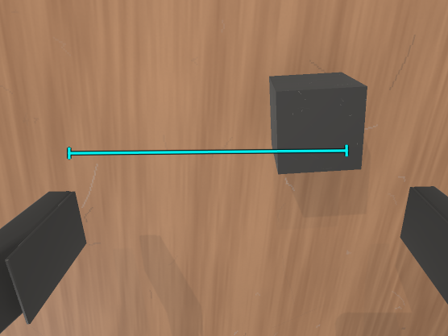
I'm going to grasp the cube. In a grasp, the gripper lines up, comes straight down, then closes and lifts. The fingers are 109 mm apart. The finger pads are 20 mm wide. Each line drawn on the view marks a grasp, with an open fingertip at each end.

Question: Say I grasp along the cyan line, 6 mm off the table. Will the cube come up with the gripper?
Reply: No
